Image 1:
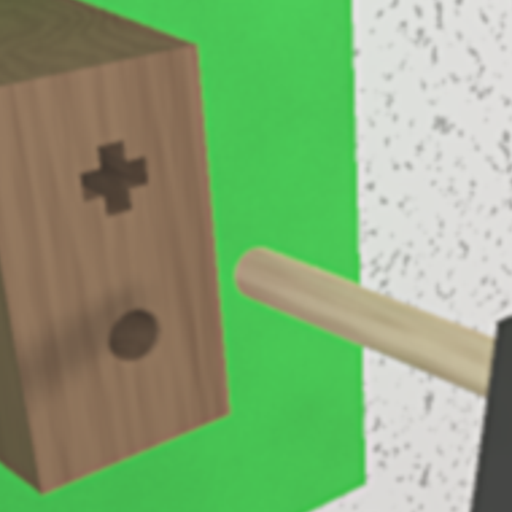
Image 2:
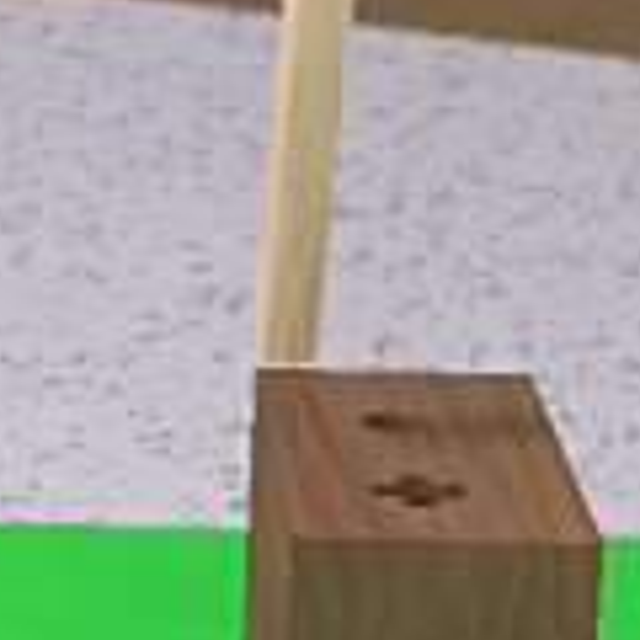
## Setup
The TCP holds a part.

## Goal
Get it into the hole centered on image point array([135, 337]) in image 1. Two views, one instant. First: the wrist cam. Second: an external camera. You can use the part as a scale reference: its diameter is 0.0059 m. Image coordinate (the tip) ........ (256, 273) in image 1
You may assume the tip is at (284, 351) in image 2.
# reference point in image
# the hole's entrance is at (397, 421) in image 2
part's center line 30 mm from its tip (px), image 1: (430, 343)
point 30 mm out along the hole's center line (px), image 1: (300, 436)
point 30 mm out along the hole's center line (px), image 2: (416, 100)
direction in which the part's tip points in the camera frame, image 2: [-0.06, 0.91, 0.42]
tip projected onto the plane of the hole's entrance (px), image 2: (279, 445)
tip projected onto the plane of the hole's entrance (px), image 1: (210, 249)
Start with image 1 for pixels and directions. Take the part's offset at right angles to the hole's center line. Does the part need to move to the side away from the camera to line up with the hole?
No
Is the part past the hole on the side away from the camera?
Yes
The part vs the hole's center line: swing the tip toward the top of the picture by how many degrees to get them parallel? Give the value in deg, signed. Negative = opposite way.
+3
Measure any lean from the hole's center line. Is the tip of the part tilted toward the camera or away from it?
away
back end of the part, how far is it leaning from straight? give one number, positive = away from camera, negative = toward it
-5°
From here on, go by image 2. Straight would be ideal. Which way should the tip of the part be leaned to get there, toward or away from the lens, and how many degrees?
Toward the lens, 5°
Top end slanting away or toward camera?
toward
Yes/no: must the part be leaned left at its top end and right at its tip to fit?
yes
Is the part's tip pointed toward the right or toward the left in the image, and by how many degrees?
Toward the left, 2°
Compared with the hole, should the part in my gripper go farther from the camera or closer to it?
It should go farther from the camera.
